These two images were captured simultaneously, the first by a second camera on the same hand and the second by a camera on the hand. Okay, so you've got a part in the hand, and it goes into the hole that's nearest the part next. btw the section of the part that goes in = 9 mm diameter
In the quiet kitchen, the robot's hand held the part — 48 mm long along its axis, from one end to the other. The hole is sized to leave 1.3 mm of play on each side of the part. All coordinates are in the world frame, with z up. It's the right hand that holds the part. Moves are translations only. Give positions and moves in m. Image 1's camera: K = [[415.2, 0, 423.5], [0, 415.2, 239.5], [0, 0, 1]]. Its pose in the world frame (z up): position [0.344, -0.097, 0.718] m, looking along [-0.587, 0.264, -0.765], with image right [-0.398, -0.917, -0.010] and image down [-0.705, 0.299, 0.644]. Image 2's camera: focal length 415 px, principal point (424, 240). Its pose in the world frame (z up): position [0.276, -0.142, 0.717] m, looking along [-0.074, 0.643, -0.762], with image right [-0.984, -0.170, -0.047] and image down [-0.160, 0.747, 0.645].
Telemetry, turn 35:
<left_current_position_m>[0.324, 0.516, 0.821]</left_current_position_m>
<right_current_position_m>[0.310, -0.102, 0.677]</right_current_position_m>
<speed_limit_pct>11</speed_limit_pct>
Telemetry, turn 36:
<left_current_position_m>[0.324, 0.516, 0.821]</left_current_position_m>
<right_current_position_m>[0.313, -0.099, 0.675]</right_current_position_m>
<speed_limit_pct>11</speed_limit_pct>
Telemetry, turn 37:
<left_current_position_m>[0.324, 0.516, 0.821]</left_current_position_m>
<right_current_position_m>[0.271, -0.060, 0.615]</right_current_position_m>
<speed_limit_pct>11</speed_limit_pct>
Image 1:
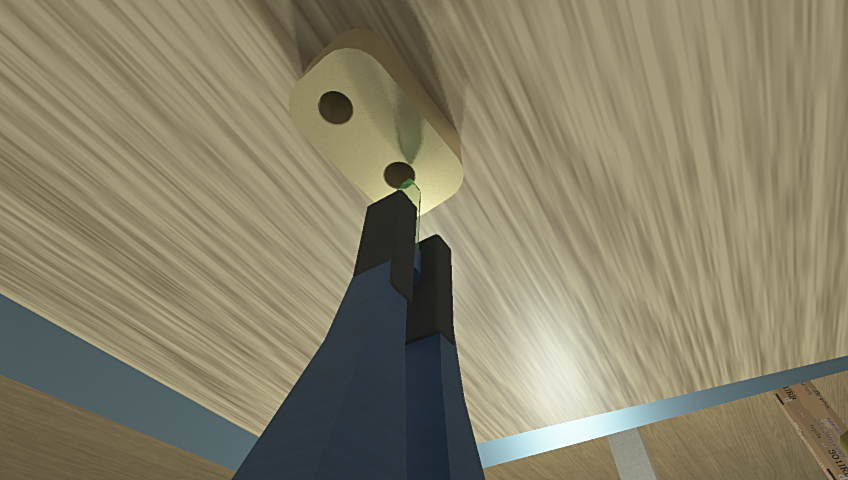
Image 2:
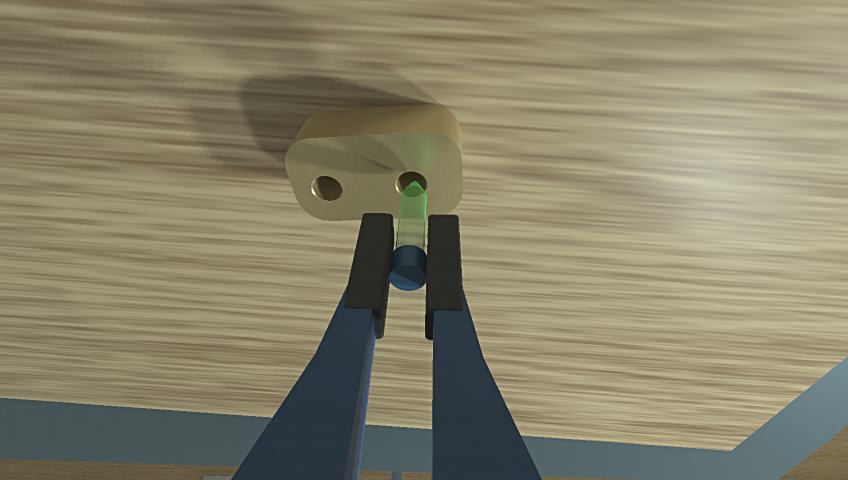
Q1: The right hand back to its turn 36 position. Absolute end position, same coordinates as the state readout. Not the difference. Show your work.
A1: Now at [0.271, -0.060, 0.615]
Move by [0.042, -0.039, 0.060]
x: 0.271 + 0.042 = 0.313
y: -0.060 - 0.039 = -0.099
z: 0.615 + 0.060 = 0.675
Answer: [0.313, -0.099, 0.675]

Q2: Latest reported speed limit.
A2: 11%
